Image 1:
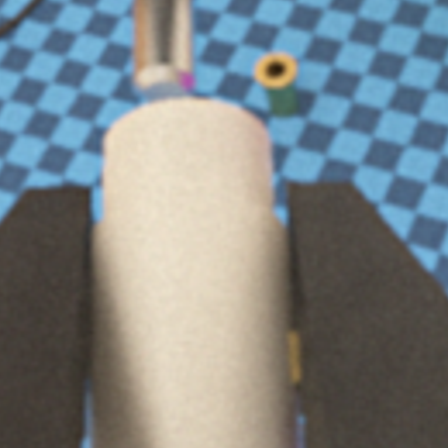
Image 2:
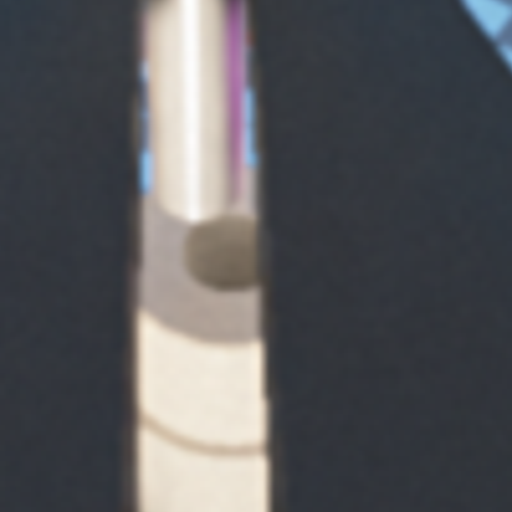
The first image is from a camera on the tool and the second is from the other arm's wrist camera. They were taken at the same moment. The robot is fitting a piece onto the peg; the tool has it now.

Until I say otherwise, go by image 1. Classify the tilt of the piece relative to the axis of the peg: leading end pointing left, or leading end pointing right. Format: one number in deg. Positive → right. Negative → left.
0
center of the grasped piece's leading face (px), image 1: (187, 144)
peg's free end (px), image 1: (164, 93)
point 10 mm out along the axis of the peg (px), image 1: (165, 178)
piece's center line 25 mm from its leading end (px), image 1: (193, 384)
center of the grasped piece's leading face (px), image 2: (230, 252)
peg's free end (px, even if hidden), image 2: (198, 193)
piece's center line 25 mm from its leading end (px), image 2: (232, 462)
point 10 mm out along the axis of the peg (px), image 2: (199, 288)
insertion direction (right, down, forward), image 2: [-0.02, -0.80, -0.60]
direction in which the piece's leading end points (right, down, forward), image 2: [-0.02, -0.78, -0.62]
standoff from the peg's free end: 6 mm
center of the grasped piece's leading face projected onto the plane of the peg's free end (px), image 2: (230, 193)
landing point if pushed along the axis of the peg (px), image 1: (186, 93)

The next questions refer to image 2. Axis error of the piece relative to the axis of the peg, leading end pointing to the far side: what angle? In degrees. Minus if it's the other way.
-1

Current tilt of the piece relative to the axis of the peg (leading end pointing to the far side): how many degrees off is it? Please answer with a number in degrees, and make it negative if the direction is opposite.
-1
